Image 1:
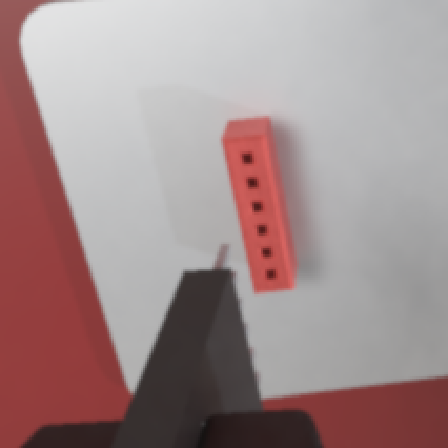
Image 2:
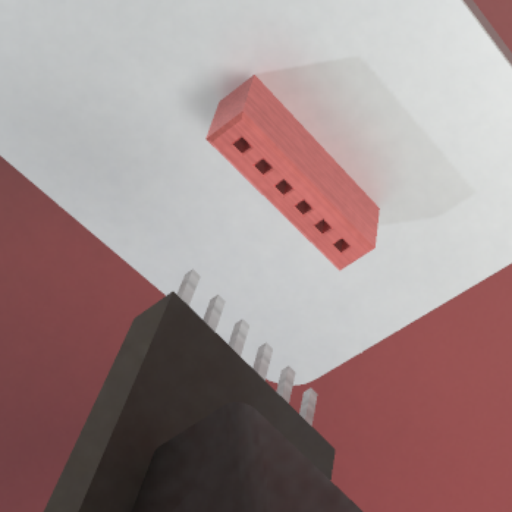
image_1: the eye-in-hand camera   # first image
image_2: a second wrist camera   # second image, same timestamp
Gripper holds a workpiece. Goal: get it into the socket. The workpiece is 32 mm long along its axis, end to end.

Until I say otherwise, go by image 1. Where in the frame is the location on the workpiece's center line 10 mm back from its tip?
(221, 386)
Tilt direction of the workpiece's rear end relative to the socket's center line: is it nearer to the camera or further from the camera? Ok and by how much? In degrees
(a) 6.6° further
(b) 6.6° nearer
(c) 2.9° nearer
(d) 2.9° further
a
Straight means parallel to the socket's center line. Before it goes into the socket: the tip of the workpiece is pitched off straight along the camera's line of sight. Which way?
Toward the lens
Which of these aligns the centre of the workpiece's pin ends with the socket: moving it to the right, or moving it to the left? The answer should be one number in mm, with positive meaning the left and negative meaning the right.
0
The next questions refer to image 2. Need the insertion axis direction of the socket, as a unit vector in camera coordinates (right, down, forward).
[-0.01, -0.69, 0.73]
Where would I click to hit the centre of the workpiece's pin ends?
(254, 336)
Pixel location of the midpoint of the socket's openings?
(293, 198)
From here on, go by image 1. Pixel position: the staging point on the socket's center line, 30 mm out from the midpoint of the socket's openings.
(227, 367)
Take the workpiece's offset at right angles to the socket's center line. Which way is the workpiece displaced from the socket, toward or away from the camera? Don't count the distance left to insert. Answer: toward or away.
away
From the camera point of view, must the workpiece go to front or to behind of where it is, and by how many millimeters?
To front, 1 mm
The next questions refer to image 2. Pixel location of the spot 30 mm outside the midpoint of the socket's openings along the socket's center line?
(239, 441)
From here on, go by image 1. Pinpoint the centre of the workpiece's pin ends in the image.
(242, 314)
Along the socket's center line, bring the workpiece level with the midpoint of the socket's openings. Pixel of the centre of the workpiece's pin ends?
(260, 226)
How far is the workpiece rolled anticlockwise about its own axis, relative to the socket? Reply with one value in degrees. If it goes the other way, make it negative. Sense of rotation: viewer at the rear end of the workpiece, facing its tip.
-1.1
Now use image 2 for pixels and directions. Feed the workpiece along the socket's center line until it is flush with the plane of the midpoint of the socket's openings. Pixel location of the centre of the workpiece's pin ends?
(287, 191)
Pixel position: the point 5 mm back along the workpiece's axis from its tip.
(243, 375)
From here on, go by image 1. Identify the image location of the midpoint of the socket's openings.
(259, 219)
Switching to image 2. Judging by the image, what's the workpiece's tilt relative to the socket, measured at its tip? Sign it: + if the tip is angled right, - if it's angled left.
1.6°
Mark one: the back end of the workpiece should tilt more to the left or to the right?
right
